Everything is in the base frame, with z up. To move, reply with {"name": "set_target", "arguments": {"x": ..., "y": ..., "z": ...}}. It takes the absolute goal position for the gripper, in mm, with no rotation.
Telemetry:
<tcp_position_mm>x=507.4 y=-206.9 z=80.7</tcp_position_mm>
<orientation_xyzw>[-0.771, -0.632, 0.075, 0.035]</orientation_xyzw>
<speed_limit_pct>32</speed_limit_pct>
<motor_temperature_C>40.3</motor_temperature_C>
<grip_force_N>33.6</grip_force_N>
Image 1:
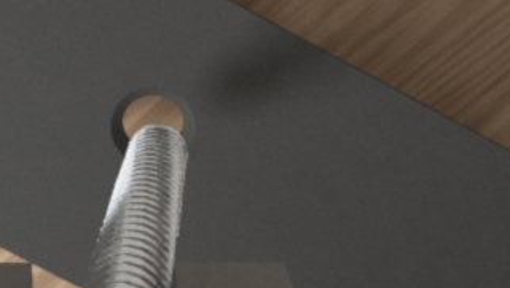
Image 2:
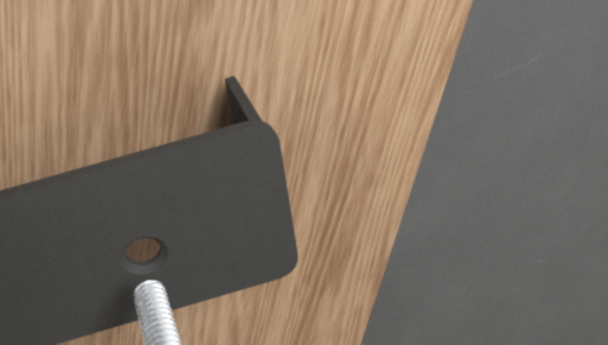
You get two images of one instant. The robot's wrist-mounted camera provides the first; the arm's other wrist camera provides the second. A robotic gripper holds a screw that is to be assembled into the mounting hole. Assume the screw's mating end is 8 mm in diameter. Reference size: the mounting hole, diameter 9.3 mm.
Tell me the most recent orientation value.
[-0.771, -0.632, 0.075, 0.035]
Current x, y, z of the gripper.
x=507.4 y=-206.9 z=80.7
